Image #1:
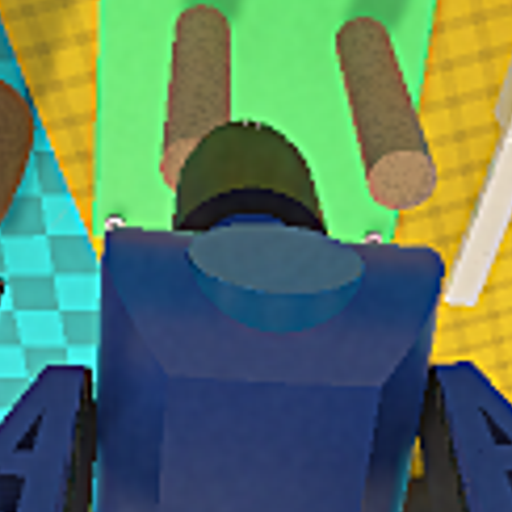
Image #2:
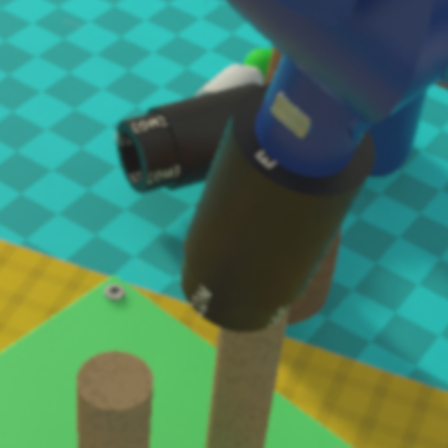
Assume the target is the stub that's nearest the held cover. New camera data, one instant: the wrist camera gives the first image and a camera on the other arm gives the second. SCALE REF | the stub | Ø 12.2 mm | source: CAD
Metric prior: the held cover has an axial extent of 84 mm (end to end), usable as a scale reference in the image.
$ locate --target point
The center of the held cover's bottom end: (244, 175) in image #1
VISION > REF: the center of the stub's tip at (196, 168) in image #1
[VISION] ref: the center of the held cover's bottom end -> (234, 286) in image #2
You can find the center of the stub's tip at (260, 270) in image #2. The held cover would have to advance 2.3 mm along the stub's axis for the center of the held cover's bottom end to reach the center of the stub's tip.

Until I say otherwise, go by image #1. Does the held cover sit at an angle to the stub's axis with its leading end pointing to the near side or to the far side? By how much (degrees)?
13° to the far side

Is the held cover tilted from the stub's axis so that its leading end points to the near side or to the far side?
Far side

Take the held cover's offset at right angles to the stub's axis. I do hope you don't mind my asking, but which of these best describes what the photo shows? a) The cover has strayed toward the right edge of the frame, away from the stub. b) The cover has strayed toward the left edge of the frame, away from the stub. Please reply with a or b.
a
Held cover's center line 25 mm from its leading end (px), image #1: (248, 229)
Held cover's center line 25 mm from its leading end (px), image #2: (278, 192)
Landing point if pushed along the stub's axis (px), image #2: (233, 295)
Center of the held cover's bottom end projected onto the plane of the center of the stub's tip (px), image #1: (243, 168)

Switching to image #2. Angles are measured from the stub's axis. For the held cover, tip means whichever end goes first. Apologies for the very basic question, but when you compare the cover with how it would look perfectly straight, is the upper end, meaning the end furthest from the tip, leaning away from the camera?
No

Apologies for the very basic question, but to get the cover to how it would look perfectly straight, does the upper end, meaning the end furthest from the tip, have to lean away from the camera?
Yes
